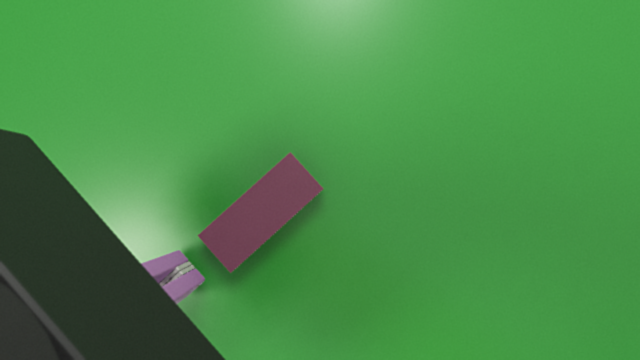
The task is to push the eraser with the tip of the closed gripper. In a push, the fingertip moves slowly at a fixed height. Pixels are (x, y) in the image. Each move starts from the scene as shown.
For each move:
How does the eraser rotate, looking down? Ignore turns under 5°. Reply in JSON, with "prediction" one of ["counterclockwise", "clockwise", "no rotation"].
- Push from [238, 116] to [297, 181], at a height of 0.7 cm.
{"prediction": "clockwise"}
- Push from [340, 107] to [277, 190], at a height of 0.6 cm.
{"prediction": "no rotation"}
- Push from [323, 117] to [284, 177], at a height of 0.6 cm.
{"prediction": "no rotation"}
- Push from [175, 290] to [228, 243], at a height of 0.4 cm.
{"prediction": "no rotation"}
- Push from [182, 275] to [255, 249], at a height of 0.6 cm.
{"prediction": "counterclockwise"}
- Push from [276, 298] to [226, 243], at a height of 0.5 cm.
{"prediction": "clockwise"}
